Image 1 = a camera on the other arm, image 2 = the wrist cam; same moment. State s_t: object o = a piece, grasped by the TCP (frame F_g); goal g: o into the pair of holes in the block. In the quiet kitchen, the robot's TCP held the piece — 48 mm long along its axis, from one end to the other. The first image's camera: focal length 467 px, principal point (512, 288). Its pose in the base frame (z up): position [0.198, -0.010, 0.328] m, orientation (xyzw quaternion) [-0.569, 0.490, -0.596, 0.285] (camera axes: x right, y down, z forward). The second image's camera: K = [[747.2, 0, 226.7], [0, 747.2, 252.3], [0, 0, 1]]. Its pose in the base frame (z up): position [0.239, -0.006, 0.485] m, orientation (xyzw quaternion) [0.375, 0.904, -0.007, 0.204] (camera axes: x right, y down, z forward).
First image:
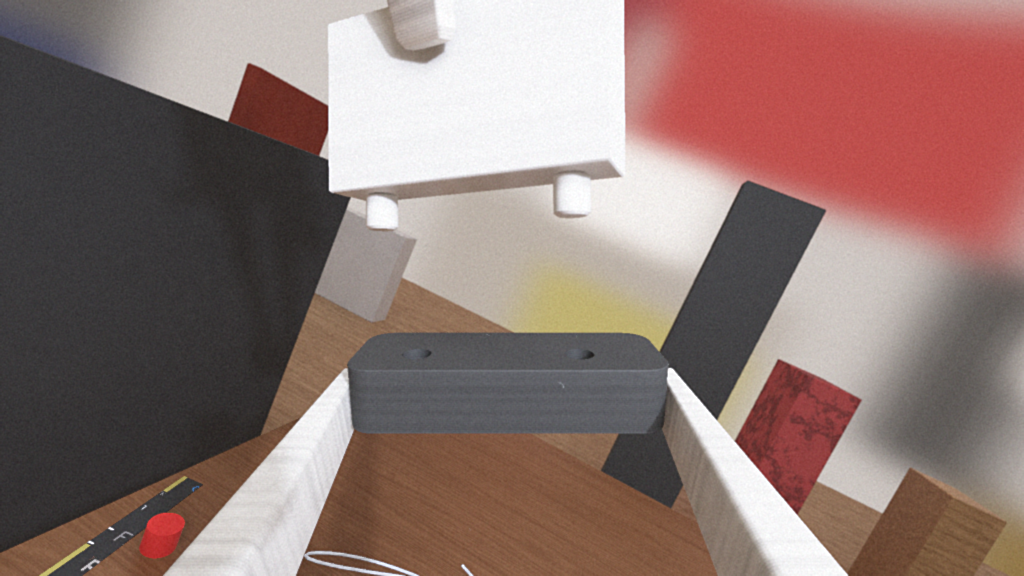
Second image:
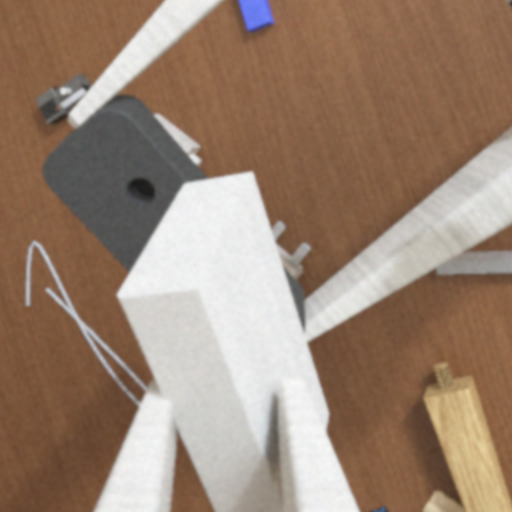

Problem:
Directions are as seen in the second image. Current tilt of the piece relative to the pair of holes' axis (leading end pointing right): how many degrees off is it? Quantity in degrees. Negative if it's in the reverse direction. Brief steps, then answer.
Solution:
Leading end at (269, 284)
30 mm back along its center line: (240, 371)
If it were straight, that would be at (267, 355)
The difference has a component of 22.8 px left
At about 5.07 px/mm, that's 22.8 / 5.07 = 4.5 mm
Its back end leans asin(4.5 / 30) = 9° that way, so its leading end points right
Answer: 9
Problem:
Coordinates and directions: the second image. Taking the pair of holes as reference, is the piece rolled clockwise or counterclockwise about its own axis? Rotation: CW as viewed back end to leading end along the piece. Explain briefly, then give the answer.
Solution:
Across its leading end, its midline runs from (255, 286) to (284, 283)
Matched to the pair of holes, that would run from (258, 291) to (281, 278)
So it's rolled about 23° clockwise
Answer: clockwise
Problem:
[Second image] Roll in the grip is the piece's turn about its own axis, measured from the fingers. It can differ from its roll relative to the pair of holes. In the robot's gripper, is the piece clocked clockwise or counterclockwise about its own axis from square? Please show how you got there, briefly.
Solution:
Across its leading end, its midline runs from (255, 286) to (284, 283)
Square in the fingers, that would run from (254, 282) to (284, 287)
So it's rolled about 17° counterclockwise
Answer: counterclockwise
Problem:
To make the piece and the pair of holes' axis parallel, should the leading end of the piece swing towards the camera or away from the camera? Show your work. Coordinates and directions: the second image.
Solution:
Leading end at (269, 284)
30 mm back along its center line: (240, 371)
If it were straight, that would be at (267, 355)
The difference has a component of 22.1 px away from the camera
At about 4.28 px/mm, that's 22.1 / 4.28 = 5.2 mm
Its back end leans asin(5.2 / 30) = 10° that way, so its leading end points towards the camera
Answer: away
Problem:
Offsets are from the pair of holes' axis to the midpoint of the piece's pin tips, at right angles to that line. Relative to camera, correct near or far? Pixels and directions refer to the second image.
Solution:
Far
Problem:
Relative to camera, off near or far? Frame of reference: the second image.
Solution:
Near
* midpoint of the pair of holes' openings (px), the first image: (498, 354)
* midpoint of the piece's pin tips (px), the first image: (468, 223)
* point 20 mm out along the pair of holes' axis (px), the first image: (497, 286)
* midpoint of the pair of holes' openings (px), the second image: (195, 252)
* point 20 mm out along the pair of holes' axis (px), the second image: (187, 284)
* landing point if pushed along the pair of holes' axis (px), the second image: (272, 220)
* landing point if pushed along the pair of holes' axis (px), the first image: (471, 389)
